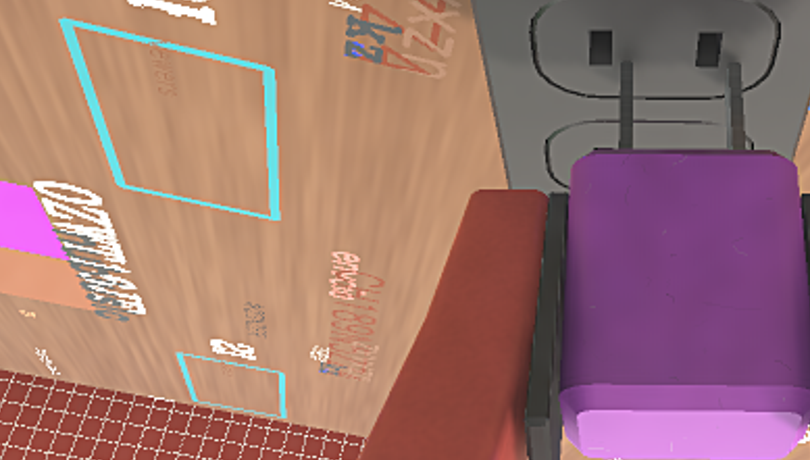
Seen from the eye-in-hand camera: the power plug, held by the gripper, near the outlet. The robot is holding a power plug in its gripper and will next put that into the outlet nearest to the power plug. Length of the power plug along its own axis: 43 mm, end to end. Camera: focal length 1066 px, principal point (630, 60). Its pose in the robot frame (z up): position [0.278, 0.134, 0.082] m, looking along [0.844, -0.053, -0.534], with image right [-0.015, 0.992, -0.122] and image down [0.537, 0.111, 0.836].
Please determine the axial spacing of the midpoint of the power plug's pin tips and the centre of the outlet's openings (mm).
0.3
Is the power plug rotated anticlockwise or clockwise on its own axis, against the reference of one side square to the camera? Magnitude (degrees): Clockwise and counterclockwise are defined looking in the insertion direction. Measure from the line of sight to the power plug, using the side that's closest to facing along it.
2° clockwise
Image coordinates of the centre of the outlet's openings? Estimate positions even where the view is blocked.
(654, 49)
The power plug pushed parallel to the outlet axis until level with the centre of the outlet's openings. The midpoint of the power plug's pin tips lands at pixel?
(679, 73)
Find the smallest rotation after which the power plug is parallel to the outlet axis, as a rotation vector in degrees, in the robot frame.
[0, 4, 0]
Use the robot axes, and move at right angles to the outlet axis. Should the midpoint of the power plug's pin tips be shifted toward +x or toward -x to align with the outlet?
-x
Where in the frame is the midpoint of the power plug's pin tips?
(679, 75)
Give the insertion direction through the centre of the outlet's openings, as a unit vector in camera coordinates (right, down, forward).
[0.01, -0.84, 0.54]
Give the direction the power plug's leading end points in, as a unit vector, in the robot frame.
[0.07, -0.11, -0.99]
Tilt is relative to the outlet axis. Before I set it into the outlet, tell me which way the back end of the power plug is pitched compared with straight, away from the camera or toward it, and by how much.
Toward the camera by 4°
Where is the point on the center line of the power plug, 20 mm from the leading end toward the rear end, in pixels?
(682, 223)
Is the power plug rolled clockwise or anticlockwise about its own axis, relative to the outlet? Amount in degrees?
1° anticlockwise
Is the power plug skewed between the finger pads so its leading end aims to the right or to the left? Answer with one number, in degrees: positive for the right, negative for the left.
0
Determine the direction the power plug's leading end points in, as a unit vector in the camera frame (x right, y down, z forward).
[0.01, -0.80, 0.59]
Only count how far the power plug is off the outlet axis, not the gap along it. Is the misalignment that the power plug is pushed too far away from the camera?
Yes
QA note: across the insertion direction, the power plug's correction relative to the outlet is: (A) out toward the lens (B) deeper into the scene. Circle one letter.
A
